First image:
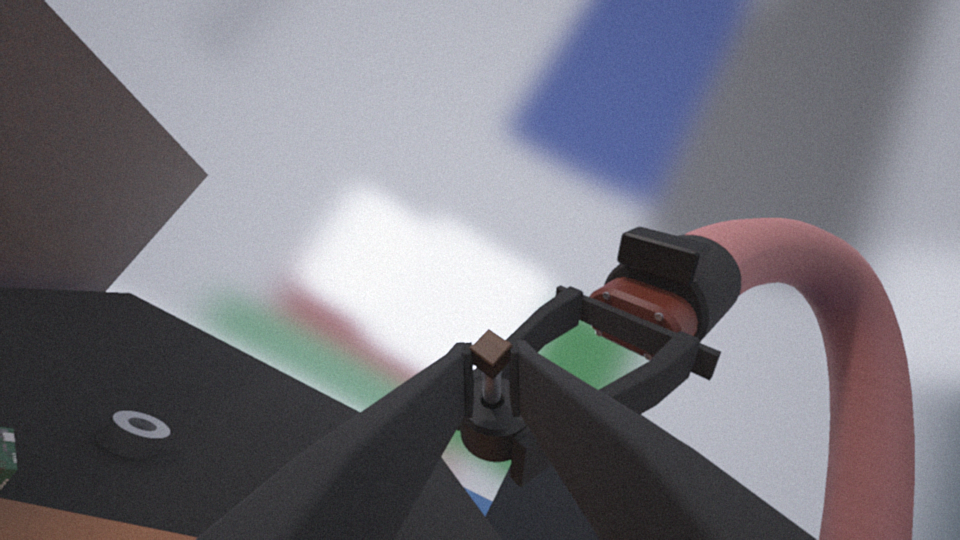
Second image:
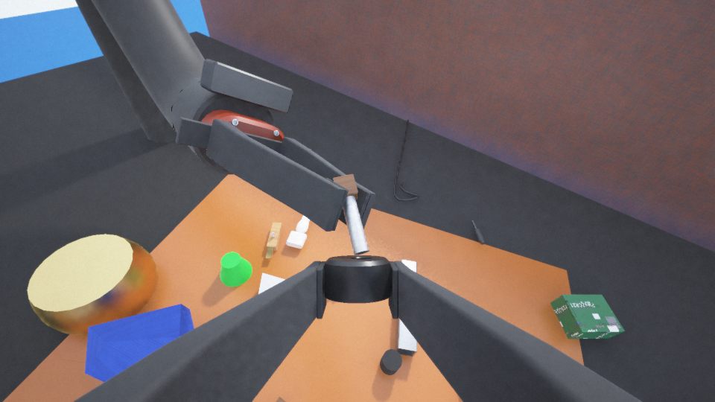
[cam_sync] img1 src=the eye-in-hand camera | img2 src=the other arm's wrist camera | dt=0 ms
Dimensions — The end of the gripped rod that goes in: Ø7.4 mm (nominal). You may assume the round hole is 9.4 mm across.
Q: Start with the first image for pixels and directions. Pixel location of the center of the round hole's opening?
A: [492, 399]

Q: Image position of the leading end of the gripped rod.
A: [491, 394]

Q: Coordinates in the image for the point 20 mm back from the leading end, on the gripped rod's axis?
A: [491, 372]

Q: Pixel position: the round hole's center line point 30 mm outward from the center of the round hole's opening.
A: [491, 342]

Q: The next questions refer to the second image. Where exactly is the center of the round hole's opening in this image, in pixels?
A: [361, 258]

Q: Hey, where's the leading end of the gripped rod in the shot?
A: [361, 252]

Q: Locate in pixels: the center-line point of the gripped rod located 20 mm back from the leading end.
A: [351, 214]

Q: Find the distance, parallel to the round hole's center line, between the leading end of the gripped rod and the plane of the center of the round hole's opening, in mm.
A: 2.5 mm

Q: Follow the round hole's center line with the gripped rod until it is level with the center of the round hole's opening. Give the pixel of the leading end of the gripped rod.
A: [361, 258]

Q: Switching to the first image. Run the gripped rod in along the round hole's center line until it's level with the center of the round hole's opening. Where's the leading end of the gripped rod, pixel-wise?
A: [492, 399]

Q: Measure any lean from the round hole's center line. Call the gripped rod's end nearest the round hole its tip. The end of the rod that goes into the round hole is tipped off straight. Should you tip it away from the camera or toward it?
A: toward

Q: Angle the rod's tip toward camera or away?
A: toward

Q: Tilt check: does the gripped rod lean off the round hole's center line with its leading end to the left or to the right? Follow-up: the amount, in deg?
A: Right, 0.5 degrees
